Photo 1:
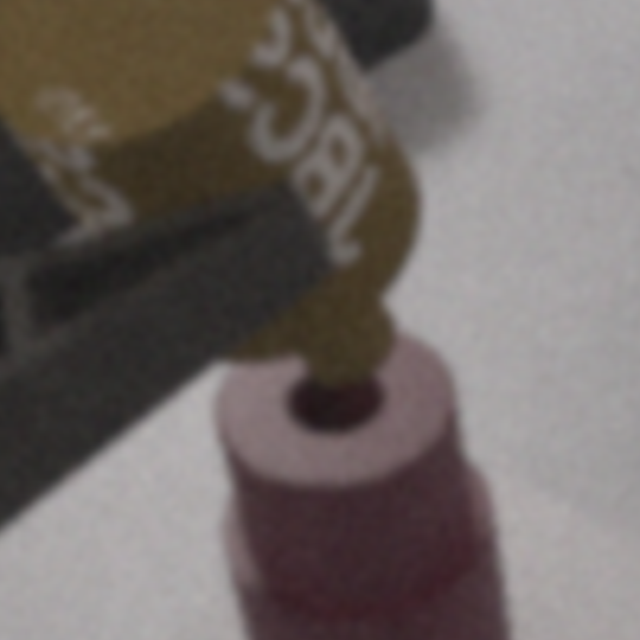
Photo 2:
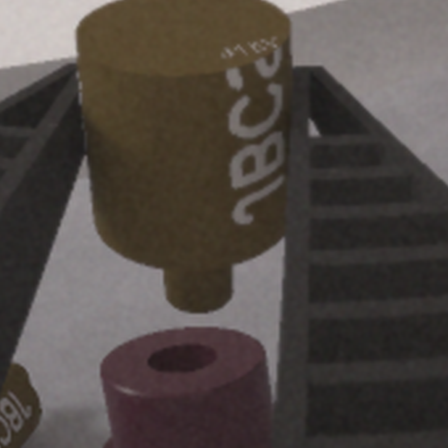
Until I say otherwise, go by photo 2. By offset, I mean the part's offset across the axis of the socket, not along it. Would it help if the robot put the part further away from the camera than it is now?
No

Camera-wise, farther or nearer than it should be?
Farther

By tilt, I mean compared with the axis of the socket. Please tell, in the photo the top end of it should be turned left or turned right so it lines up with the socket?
left

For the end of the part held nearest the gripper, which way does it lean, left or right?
right

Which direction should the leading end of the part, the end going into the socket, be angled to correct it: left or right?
right

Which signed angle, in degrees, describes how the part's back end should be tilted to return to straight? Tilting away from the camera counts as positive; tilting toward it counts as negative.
+18°

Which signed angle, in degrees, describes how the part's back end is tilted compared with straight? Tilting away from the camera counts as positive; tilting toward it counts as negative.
-18°

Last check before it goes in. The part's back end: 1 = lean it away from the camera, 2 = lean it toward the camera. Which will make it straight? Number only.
1

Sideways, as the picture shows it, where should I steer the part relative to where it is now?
Further left

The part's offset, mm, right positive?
3.5 mm
